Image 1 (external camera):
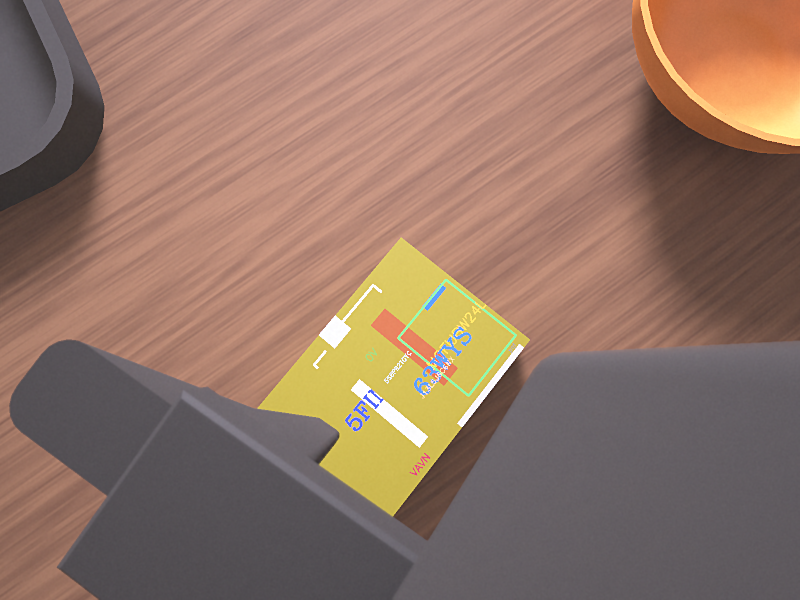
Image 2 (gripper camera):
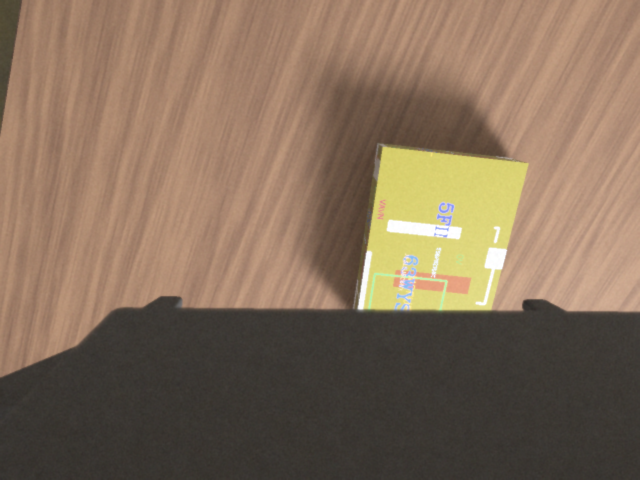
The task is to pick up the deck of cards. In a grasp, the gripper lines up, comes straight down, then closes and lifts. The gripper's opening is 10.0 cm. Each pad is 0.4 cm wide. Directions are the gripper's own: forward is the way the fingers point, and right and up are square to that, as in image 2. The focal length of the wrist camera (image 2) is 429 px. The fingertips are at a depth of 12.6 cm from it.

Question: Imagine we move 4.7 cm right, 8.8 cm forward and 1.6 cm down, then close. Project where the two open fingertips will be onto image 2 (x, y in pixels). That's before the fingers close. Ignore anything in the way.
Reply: [333, 253] and [532, 254]

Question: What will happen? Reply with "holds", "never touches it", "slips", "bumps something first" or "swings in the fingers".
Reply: holds

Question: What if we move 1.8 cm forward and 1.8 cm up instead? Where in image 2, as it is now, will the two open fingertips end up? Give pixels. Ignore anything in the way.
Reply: [194, 225] and [505, 227]

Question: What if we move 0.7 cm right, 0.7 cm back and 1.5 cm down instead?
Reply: [202, 360] and [548, 362]

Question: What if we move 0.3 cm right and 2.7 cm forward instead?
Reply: [215, 267] and [497, 270]

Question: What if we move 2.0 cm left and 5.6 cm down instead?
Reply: [138, 452] and [438, 455]

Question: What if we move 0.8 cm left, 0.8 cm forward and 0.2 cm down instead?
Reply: [166, 294] and [485, 297]

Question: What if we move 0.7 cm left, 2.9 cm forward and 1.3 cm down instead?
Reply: [190, 298] and [463, 301]
